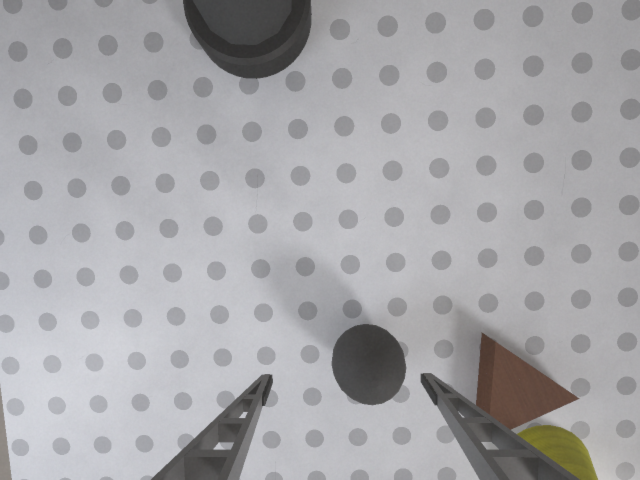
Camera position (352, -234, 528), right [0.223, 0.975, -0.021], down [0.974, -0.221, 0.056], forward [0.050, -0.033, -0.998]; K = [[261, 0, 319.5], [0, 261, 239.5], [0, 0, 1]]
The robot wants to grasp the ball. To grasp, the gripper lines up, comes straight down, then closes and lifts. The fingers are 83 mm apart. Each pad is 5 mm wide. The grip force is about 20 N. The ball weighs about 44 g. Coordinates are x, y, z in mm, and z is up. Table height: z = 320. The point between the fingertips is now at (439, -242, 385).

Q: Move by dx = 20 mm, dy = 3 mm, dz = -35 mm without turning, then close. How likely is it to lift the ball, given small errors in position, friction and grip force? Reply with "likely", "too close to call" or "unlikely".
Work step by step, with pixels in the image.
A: Open fingertips: (292, 375) and (411, 374)
Their height above the table: 30 mm
Way in: clear.
The fingers overlap it by 22 mm from their tips.
Width at the pads: 48 mm
Once gripped, the pads press on it about 15° from head-on.
Weight: about 44 g
Center of mass: (367, 361), 7 mm horizontally from the middle of where it's gripped
The pads can hold that.
Answer: likely

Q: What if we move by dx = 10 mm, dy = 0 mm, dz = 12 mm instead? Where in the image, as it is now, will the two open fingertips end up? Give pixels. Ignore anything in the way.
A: (272, 409) and (432, 408)

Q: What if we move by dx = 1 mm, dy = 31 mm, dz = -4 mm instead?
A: (326, 364) and (471, 363)
